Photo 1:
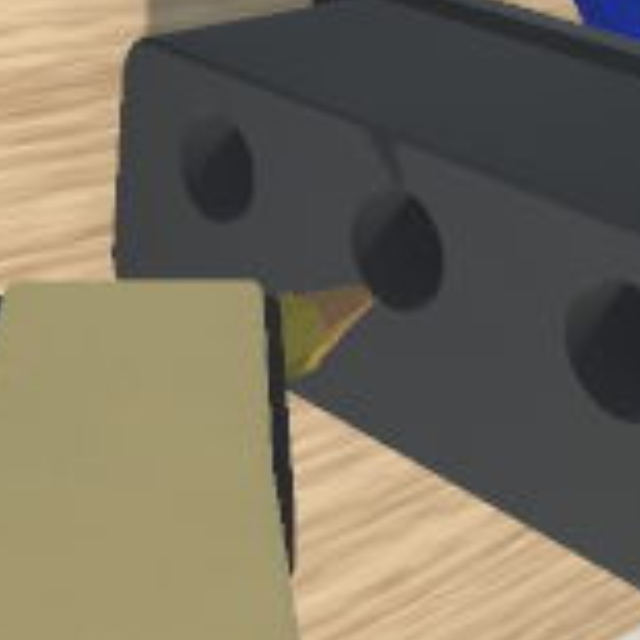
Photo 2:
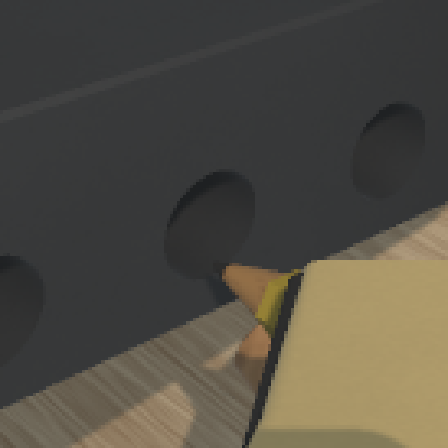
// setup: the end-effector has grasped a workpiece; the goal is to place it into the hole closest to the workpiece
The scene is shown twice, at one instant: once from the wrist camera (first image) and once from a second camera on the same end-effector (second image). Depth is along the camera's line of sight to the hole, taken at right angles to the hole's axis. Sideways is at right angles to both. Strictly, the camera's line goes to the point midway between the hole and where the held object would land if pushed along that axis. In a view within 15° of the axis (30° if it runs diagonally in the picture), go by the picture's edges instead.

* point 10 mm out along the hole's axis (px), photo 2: (267, 260)
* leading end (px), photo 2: (214, 264)
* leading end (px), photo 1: (384, 285)
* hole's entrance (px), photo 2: (211, 224)
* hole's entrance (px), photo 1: (396, 248)
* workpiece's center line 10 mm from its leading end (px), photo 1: (316, 321)
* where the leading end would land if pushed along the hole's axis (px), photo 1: (433, 268)

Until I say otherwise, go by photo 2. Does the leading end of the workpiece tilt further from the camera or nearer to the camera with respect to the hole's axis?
further

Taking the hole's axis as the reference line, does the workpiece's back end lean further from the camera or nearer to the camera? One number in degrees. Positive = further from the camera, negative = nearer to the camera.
-5
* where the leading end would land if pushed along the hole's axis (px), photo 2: (173, 238)

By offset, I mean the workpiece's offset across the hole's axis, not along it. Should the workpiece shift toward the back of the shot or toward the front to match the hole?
Toward the back
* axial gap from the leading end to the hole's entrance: 7.3 mm

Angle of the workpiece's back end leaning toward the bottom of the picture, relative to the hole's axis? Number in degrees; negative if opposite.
-2
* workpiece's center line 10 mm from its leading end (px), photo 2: (271, 297)
